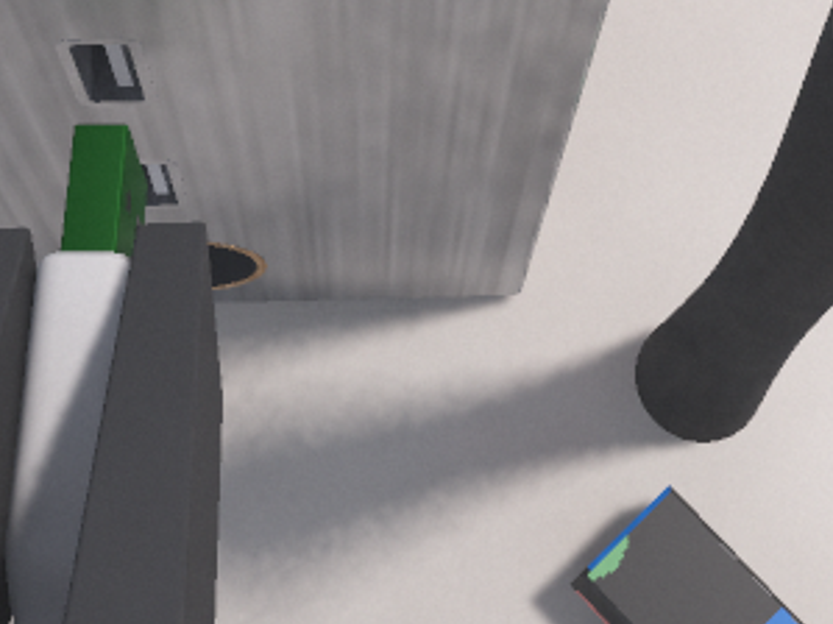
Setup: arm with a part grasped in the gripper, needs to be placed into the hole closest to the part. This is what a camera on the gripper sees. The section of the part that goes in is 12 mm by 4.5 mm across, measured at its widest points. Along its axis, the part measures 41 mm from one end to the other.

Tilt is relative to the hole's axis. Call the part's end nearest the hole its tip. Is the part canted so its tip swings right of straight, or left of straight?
Right
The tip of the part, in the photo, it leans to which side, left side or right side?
right
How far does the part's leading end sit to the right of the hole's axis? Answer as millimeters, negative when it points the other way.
+0.6
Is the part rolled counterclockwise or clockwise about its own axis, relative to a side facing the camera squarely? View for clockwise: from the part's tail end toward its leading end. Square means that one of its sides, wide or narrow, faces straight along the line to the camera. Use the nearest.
Counterclockwise
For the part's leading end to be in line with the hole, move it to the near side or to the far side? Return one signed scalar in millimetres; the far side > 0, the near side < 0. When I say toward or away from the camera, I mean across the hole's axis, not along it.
-0.6
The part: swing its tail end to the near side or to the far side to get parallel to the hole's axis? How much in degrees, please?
5 degrees to the far side
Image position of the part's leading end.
(112, 154)
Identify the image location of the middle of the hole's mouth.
(108, 73)
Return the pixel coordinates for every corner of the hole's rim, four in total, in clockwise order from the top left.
(67, 44), (127, 43), (146, 100), (90, 102)
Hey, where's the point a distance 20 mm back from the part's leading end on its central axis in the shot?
(90, 380)
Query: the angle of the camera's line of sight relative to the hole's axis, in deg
67
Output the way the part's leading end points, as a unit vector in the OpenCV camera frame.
[0.00, -0.87, 0.49]
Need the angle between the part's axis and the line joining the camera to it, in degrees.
64
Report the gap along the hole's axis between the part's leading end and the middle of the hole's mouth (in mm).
7.2
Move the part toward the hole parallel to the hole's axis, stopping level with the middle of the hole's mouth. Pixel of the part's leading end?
(115, 77)
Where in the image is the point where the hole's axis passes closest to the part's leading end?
(104, 151)
